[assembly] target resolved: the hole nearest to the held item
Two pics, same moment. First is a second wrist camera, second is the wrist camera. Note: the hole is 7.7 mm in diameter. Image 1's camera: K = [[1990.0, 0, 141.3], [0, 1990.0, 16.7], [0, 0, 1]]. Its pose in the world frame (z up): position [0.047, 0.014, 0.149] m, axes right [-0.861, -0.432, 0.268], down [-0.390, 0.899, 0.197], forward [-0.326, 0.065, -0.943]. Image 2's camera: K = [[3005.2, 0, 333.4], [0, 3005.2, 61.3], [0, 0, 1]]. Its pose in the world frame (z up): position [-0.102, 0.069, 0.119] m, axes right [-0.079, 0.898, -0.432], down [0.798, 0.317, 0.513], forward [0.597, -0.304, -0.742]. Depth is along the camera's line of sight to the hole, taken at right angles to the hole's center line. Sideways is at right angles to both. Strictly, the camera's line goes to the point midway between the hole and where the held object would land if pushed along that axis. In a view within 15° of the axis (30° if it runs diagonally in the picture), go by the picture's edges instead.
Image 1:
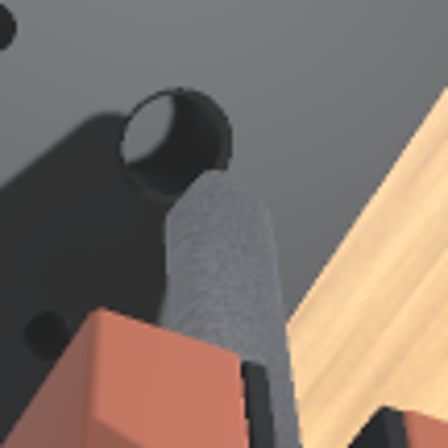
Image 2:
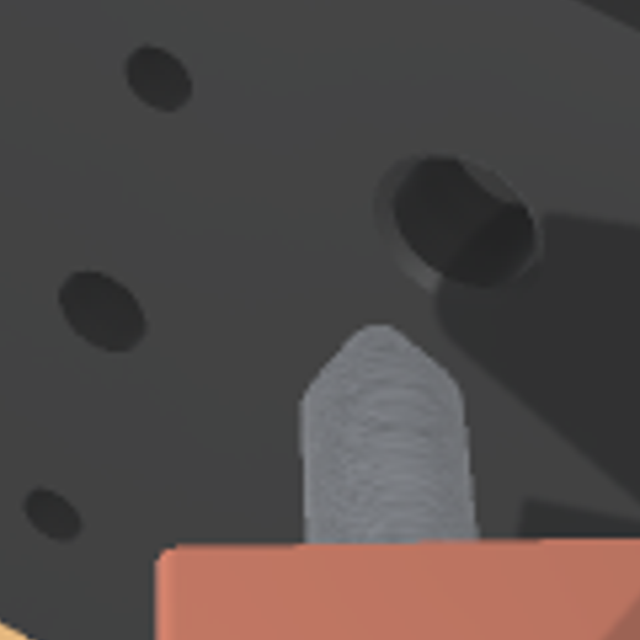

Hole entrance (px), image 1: (175, 147)
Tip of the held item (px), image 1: (213, 184)
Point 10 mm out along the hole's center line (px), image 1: (215, 184)
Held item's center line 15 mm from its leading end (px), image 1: (229, 339)
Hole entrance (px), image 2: (458, 230)
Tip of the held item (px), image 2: (377, 345)
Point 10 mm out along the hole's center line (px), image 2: (372, 348)
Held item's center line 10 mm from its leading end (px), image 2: (388, 497)
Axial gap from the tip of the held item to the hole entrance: 9.7 mm
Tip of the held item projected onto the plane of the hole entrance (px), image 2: (459, 231)
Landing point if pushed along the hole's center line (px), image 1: (174, 148)
